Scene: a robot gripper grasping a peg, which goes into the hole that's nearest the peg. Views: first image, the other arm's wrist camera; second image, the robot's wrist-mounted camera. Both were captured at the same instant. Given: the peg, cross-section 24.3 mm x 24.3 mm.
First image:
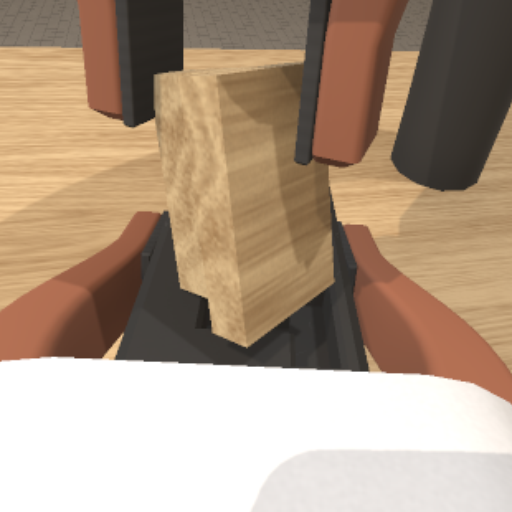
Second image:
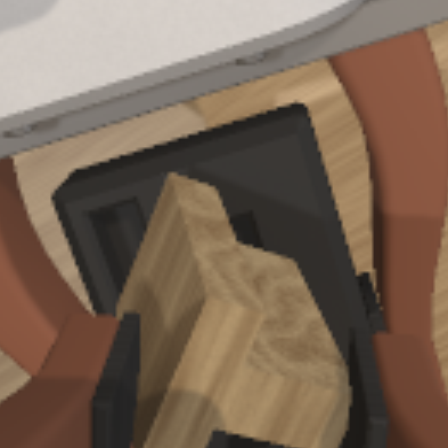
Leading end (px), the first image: (242, 293)
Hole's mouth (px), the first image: (269, 309)
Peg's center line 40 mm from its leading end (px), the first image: (218, 71)
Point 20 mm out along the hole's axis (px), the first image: (278, 220)
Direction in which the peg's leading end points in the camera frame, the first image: [0.08, 0.95, 0.29]
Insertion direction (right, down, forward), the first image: [-0.08, 0.87, 0.48]
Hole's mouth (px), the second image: (184, 266)
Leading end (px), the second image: (214, 264)
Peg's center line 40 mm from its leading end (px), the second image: (261, 405)
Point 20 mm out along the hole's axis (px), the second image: (171, 308)
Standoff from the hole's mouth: 3.5 mm
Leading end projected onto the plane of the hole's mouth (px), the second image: (215, 257)
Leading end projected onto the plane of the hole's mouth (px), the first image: (241, 308)
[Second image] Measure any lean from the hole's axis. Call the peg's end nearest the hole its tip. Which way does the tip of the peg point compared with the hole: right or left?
Left
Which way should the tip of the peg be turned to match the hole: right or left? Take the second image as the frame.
Right
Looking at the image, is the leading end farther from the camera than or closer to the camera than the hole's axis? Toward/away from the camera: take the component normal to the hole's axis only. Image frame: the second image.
Closer
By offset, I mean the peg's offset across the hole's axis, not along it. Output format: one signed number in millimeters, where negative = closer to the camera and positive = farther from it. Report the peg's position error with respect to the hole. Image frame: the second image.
-2.8
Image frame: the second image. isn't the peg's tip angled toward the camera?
yes
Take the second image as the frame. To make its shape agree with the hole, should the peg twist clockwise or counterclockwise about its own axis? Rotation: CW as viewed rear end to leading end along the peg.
Counterclockwise
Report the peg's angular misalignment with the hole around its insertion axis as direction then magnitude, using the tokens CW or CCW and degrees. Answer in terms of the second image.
CW 40
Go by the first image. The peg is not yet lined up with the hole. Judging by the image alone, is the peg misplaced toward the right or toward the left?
Toward the left
